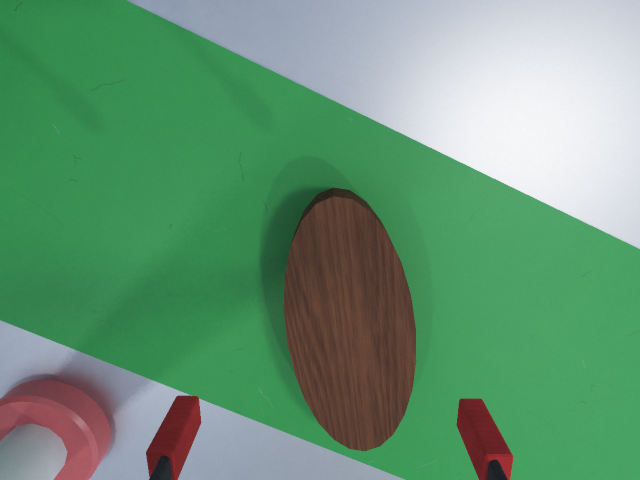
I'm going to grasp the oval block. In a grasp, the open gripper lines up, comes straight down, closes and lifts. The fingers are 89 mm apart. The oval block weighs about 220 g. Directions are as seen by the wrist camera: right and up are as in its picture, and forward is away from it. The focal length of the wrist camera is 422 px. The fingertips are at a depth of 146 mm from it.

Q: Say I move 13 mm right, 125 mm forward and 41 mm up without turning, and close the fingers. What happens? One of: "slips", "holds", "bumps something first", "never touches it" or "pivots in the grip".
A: holds

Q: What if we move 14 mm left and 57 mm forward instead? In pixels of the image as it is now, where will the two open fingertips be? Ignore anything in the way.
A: (204, 362) and (388, 363)

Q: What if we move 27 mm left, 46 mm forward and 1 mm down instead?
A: (170, 371) and (365, 372)

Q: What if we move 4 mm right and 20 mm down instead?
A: (213, 468) and (469, 471)

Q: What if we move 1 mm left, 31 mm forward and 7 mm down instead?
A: (218, 395) and (430, 397)
